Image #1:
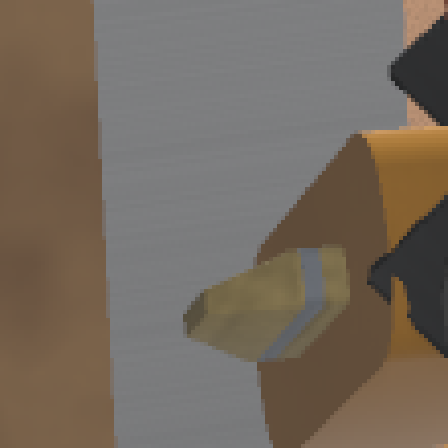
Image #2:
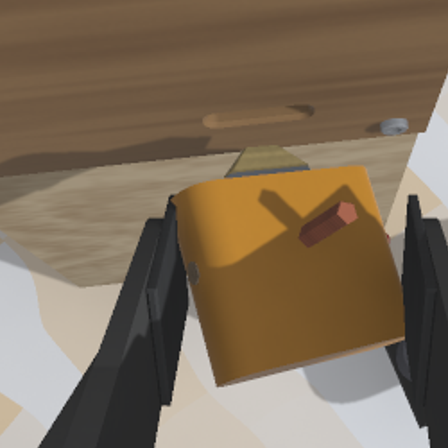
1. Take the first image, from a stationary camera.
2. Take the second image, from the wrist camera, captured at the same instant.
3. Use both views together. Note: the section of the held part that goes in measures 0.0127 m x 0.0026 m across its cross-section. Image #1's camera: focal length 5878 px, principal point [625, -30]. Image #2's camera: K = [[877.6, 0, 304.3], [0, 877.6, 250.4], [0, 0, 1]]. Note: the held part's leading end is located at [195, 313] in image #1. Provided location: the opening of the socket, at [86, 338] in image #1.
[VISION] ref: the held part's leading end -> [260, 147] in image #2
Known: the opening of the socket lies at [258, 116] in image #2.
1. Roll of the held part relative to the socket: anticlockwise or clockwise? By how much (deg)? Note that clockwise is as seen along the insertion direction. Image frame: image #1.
30° clockwise
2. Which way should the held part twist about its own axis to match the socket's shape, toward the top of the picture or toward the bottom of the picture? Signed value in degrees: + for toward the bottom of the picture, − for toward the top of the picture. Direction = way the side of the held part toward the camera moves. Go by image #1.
+30
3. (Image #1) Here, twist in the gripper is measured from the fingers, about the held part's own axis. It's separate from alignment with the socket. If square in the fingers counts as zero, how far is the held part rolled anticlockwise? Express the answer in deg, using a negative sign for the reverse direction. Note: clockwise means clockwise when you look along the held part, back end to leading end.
-31
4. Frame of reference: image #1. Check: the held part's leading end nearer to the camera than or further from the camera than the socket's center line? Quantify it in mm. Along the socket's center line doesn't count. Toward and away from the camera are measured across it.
1 mm nearer
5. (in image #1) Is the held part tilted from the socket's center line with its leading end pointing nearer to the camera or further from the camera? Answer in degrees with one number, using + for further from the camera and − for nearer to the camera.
-10
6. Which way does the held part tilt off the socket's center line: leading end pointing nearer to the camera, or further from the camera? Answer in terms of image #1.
Nearer
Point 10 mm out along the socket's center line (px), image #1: [310, 324]
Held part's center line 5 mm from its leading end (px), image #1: [304, 304]
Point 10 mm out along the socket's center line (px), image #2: [266, 185]
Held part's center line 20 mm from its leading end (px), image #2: [300, 286]
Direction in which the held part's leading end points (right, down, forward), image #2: [-0.27, -0.94, 0.18]
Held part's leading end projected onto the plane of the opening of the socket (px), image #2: [256, 114]
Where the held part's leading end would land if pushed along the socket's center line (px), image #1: [85, 320]
